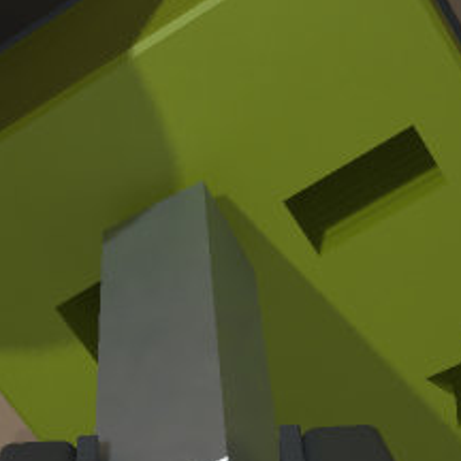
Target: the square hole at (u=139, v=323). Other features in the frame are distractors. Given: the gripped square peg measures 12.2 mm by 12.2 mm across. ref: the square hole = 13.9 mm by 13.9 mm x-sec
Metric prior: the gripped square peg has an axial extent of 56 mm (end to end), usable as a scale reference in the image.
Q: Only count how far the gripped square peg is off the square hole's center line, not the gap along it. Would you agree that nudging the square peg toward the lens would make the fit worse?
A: Yes
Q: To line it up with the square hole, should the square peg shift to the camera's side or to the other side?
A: the other side
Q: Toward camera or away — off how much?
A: 10.2 mm toward the camera.
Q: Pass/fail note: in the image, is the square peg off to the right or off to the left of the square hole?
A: Off to the right
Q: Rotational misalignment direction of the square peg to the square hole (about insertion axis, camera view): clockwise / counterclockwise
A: clockwise
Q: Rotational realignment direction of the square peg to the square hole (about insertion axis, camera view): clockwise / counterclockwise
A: counterclockwise
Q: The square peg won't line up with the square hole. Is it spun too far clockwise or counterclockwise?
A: It's spun 4.5° too far clockwise.
